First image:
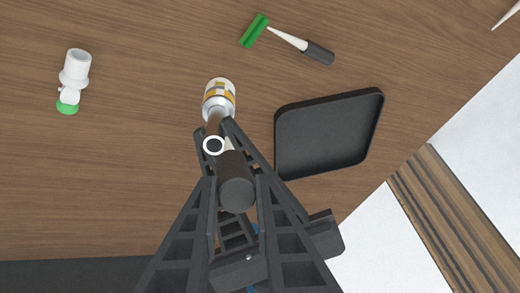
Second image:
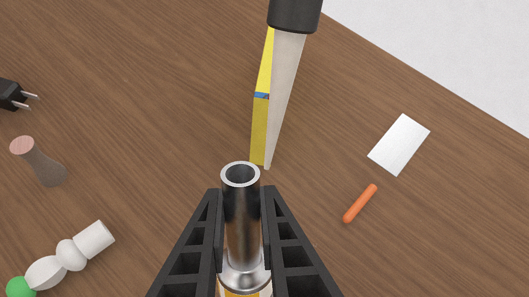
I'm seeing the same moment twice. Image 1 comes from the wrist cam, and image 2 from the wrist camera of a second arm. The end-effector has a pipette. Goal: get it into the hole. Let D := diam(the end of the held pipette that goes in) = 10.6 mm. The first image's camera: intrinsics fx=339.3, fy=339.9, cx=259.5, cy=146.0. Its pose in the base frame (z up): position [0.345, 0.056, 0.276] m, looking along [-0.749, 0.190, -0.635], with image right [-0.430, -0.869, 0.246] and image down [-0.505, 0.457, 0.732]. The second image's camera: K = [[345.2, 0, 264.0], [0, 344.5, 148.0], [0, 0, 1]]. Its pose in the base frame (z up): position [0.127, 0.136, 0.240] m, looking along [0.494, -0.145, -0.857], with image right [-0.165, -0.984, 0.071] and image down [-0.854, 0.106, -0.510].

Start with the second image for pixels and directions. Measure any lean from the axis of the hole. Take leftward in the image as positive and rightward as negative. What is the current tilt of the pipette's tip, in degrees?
9°
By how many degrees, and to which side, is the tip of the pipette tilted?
9° to the left
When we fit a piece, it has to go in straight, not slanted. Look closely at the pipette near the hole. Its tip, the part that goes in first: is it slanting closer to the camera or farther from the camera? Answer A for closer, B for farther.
A
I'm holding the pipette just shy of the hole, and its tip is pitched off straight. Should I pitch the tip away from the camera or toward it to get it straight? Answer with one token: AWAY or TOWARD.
AWAY
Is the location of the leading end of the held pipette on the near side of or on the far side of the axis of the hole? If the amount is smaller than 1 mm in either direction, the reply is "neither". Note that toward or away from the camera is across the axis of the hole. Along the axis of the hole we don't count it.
Far side
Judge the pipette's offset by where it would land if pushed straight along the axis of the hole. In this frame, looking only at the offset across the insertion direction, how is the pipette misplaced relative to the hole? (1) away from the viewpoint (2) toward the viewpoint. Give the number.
1
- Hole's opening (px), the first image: [214, 145]
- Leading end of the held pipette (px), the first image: [226, 137]
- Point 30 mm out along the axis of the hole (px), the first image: [211, 169]
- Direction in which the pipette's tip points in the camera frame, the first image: [-0.14, -0.28, 0.95]
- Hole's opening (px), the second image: [240, 173]
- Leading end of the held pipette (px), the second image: [266, 168]
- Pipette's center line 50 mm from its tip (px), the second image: [289, 35]
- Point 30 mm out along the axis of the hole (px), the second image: [236, 104]
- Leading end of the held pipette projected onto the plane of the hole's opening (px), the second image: [266, 169]
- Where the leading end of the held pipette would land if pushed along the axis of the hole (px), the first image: [226, 137]
